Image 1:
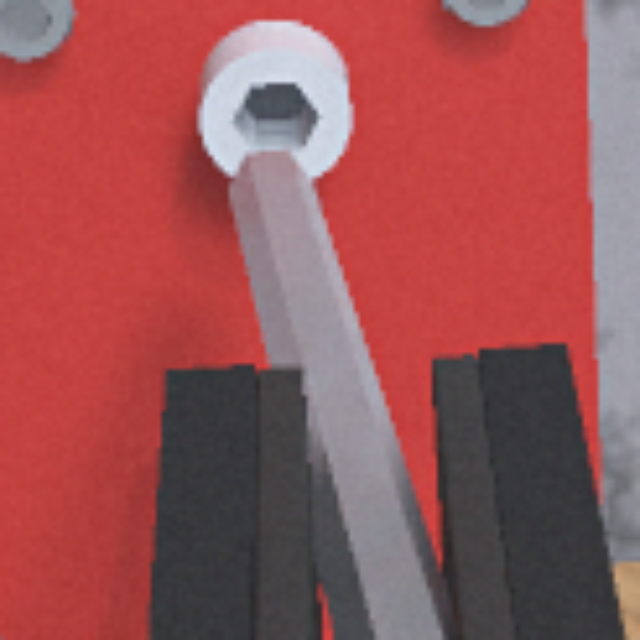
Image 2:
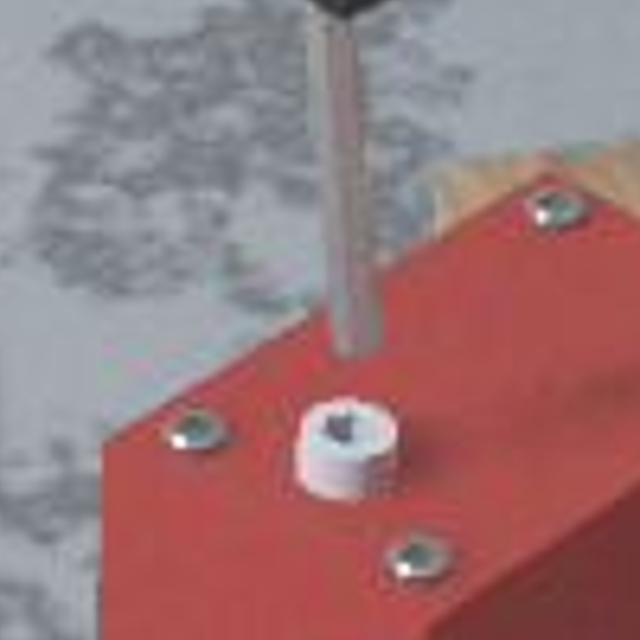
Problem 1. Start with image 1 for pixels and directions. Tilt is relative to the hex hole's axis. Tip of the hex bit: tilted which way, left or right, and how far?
4° to the left
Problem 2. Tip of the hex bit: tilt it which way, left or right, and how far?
4° to the right
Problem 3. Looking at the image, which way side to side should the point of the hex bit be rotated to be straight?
Right
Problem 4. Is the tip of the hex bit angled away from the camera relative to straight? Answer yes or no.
yes
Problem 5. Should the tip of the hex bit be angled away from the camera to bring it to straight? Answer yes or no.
no
